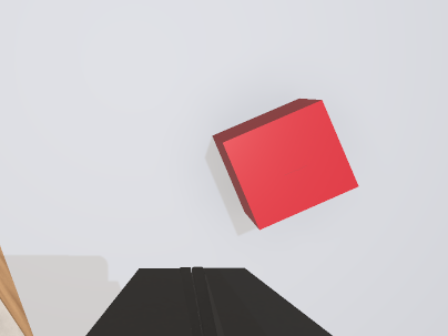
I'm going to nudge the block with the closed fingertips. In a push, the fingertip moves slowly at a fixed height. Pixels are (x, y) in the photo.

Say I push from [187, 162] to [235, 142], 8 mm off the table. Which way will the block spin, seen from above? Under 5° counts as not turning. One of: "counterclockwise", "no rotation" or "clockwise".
clockwise

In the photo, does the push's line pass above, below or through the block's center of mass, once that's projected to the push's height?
Above it

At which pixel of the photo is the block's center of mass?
[280, 159]

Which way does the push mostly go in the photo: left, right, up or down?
right
